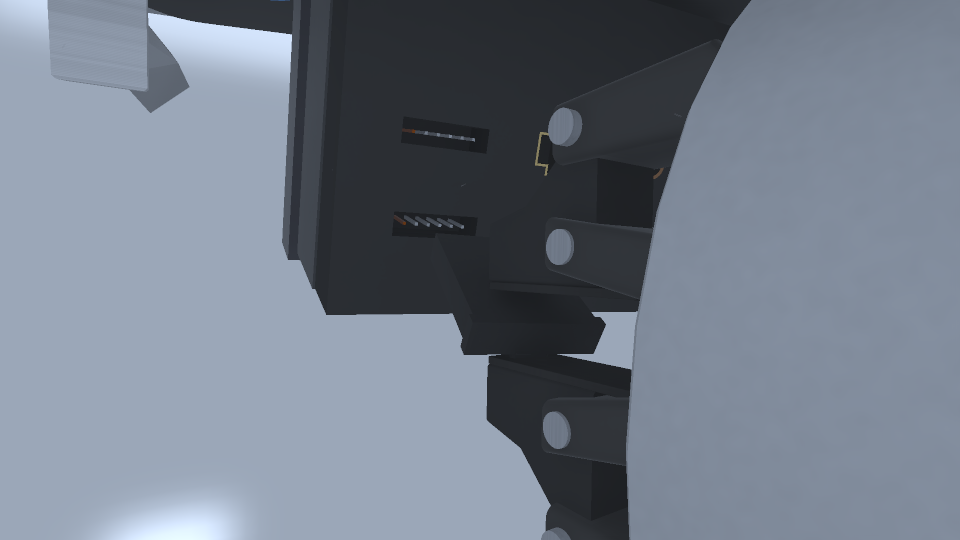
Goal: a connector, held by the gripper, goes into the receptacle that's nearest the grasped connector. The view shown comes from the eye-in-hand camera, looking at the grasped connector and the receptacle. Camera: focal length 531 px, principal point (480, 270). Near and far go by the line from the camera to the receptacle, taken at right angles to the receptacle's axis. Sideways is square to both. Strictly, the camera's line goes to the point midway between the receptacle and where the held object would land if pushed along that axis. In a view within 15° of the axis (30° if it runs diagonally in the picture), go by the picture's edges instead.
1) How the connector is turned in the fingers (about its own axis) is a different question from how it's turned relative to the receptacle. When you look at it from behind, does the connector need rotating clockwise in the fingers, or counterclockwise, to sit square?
counterclockwise
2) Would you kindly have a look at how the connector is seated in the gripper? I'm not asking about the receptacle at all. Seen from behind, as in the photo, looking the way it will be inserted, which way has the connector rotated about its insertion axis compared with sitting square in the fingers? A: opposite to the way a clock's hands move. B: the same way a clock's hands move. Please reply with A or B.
B
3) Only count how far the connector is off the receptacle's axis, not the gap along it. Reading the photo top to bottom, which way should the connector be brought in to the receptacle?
Toward the bottom
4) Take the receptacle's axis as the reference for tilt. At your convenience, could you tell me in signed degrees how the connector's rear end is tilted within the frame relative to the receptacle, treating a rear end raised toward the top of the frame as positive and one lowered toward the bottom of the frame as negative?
-17°
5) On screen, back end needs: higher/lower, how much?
Higher, 17°
